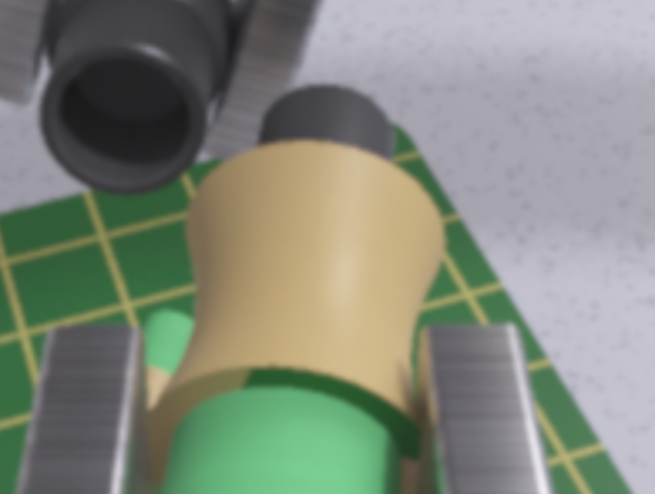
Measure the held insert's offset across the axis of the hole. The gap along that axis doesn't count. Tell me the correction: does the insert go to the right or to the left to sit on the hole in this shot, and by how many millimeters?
To the left, 20.5 millimeters

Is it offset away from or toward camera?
Toward

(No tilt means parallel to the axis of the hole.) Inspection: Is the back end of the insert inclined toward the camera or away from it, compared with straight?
The back end is inclined 16° away from the camera.

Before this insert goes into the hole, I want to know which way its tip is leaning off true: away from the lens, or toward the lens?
Toward the lens

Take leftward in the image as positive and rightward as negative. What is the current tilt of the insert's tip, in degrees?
-5°
